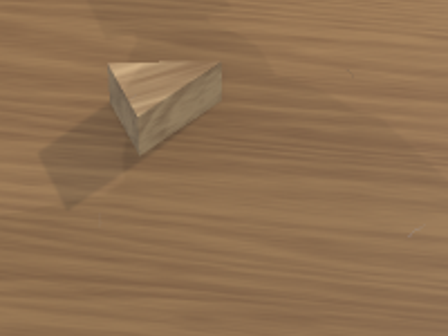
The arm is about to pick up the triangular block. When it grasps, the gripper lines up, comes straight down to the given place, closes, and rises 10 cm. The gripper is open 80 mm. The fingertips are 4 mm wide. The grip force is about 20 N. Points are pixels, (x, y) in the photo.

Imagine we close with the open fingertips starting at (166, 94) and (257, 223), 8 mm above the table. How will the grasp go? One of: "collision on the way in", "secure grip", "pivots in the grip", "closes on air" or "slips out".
collision on the way in
